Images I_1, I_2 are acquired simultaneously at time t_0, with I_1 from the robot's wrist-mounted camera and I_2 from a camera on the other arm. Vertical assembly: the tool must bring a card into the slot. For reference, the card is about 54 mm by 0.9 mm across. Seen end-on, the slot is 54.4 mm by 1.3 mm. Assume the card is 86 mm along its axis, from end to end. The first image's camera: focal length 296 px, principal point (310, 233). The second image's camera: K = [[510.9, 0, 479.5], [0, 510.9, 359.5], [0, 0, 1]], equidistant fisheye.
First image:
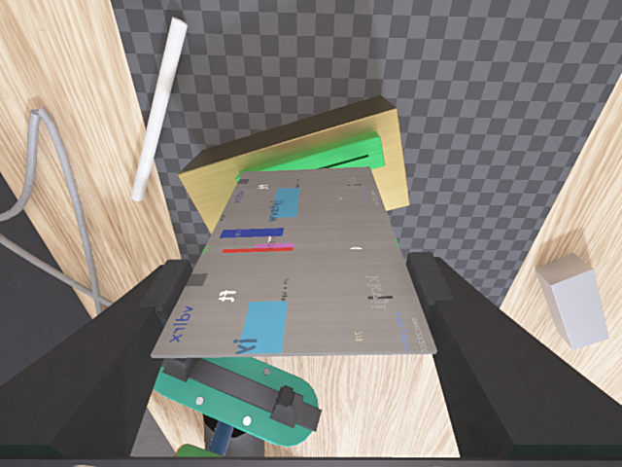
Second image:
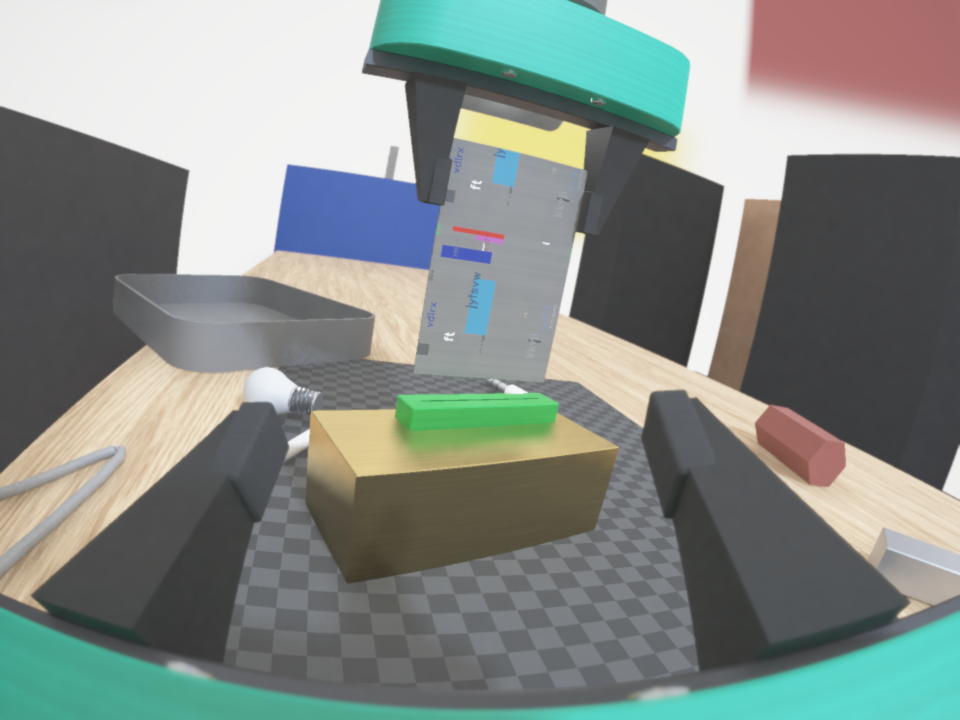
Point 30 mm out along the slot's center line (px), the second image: (498, 323)
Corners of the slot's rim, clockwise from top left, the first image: (254, 185), (366, 154), (366, 157), (256, 188)

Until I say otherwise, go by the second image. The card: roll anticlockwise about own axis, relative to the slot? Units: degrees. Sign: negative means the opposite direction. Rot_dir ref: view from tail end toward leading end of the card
-13
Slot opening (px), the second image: (484, 399)

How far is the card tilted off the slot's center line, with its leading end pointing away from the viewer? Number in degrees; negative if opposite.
3

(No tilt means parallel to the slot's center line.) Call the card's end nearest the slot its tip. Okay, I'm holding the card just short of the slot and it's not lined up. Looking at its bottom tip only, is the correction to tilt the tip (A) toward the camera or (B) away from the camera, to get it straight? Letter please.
A
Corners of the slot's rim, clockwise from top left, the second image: (422, 400), (535, 397), (537, 398), (424, 401)
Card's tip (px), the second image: (481, 378)
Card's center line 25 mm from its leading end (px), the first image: (303, 198)
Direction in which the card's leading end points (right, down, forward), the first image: [0.02, -0.58, 0.82]
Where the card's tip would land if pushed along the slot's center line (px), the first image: (306, 164)
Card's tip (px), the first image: (305, 170)
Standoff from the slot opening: 0.74 cm
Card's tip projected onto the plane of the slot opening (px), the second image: (478, 396)
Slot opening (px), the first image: (309, 172)
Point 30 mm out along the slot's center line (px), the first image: (308, 202)
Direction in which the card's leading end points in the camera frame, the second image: [-0.18, 0.95, 0.26]

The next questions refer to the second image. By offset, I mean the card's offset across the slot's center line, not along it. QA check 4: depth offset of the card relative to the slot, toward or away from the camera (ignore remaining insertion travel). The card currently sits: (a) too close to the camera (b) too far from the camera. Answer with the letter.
b

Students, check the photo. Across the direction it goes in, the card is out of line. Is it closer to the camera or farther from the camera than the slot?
Farther

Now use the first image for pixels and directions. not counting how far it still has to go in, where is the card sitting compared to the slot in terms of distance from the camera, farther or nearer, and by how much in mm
nearer, 3.7 mm
